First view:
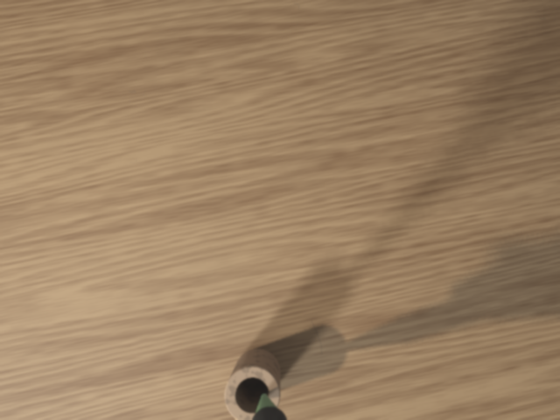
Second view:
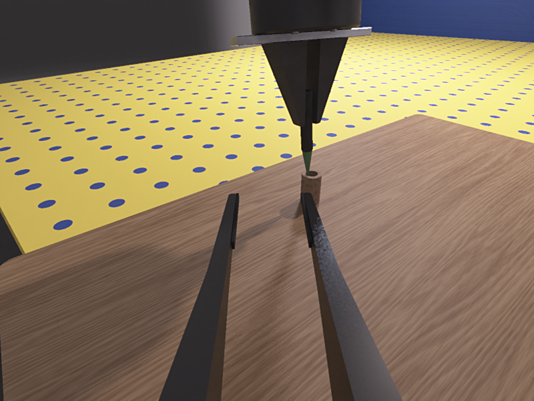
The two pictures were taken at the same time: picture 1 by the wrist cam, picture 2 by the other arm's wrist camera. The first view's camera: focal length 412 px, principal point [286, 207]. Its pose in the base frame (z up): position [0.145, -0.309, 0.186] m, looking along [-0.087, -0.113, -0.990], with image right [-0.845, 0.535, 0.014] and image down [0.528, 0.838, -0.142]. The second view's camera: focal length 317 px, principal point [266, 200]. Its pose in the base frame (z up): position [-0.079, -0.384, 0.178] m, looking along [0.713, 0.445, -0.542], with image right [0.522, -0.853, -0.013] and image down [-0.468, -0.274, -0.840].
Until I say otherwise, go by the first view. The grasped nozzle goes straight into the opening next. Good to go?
Not yet. Tilt the grasped nozzle's tail end 5° left, pivoting on its tip. Shift the grasped nozzle 4.2 mm left. Then guide it straight in.
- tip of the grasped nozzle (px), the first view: [264, 396]
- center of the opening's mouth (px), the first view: [252, 395]
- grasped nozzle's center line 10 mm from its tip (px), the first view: [265, 406]
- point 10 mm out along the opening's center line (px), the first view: [250, 404]
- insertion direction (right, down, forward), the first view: [-0.01, 0.14, 0.99]
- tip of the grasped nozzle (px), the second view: [307, 174]
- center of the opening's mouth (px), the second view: [311, 173]
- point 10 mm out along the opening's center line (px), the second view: [312, 164]
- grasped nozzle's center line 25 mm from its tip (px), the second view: [307, 150]
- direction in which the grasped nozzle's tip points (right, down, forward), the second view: [0.10, 0.82, 0.57]
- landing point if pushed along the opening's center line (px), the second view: [307, 174]
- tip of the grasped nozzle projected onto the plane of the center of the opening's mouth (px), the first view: [264, 396]
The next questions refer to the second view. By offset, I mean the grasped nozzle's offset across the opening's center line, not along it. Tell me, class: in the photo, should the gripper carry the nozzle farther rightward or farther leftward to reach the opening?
It should carry it farther rightward.
